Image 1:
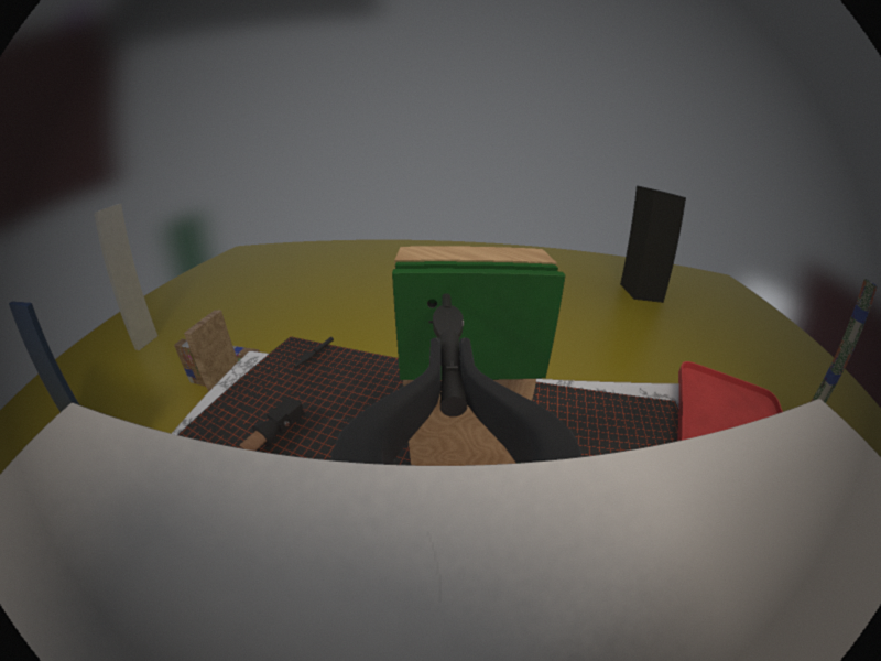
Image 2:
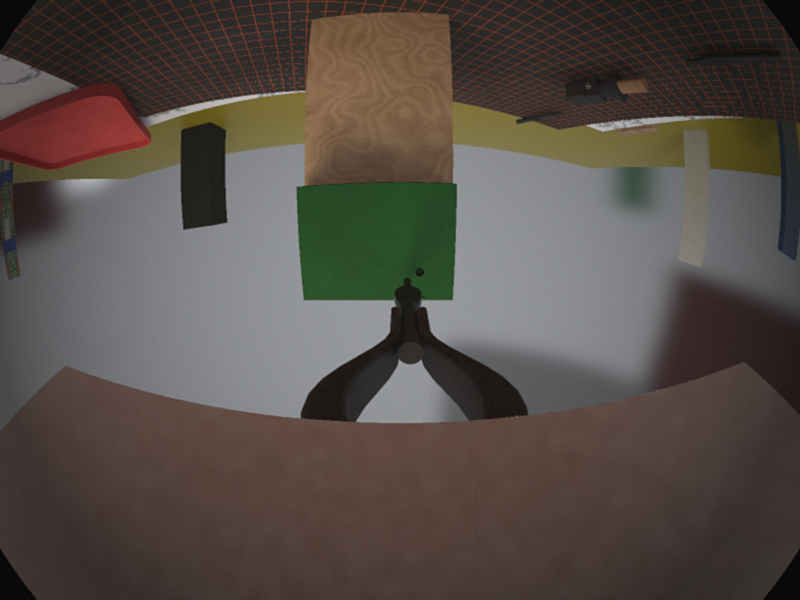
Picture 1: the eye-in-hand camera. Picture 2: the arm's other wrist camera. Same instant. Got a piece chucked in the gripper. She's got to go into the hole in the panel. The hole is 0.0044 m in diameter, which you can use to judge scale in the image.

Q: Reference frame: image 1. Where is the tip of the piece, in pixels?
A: [446, 297]

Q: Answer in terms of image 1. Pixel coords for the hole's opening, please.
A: [432, 303]

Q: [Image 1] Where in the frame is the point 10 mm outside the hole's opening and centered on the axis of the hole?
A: [431, 313]

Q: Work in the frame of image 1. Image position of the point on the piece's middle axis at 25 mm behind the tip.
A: [448, 323]

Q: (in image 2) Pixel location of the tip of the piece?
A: [407, 281]

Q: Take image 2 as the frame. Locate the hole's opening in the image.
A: [419, 272]

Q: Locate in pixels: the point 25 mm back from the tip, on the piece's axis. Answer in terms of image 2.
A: [408, 297]

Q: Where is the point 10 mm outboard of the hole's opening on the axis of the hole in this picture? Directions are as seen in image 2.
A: [421, 276]

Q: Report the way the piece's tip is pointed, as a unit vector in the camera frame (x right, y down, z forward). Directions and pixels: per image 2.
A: [0.01, -0.33, 0.94]

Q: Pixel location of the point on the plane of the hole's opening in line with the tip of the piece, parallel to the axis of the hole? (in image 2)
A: [407, 280]

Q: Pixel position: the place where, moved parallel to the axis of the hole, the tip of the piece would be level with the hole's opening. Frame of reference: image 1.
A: [446, 295]

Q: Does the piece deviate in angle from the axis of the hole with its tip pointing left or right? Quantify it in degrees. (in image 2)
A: 1° right

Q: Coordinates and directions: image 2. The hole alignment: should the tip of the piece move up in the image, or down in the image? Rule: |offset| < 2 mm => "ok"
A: Up

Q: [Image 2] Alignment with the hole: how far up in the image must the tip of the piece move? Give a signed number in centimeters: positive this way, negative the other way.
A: 0.4

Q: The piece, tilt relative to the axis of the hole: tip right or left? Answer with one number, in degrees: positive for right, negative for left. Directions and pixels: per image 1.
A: -1
